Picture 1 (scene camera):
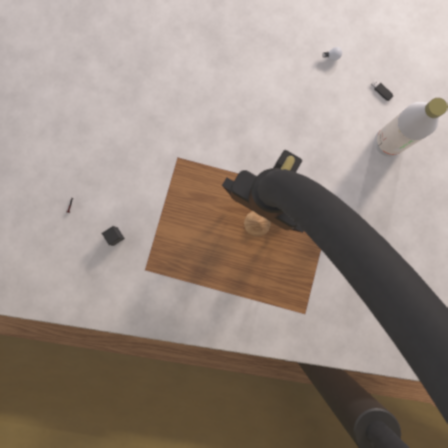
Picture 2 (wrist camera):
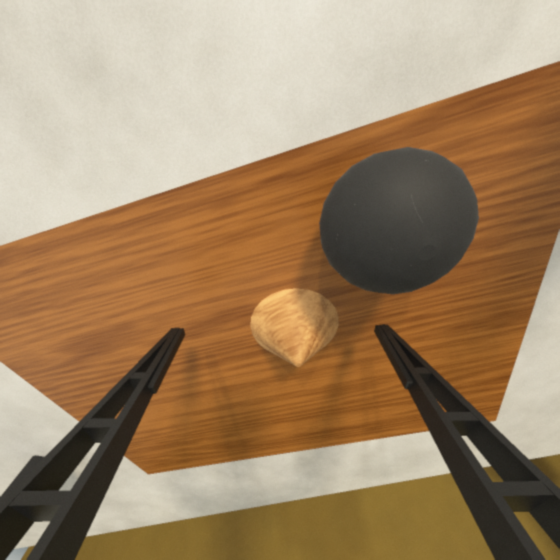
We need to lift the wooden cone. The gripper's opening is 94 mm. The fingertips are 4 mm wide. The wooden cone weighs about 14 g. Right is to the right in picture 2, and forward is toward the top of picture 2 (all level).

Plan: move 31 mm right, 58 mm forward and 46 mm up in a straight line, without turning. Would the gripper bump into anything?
No
